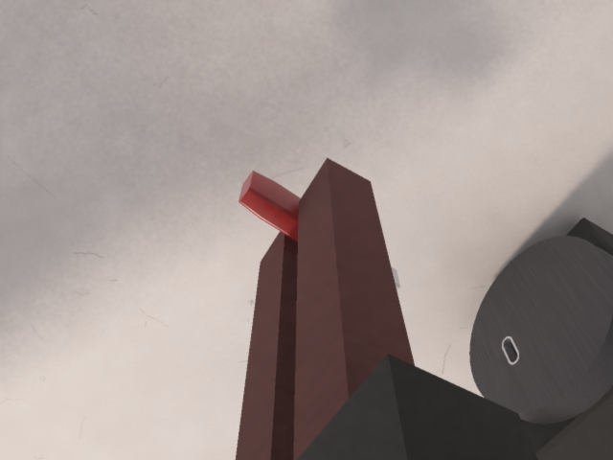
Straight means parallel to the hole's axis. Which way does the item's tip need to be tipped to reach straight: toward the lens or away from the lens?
Toward the lens, by 2°.
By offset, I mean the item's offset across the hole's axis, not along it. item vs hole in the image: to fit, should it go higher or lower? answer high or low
low
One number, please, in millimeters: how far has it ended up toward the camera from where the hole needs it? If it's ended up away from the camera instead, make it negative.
+4.3 mm
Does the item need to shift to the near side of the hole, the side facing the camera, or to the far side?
far
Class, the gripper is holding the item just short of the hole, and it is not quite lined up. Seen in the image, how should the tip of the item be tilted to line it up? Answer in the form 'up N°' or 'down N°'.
up 5°
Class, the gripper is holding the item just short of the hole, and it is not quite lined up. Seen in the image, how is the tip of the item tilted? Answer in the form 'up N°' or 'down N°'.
down 5°
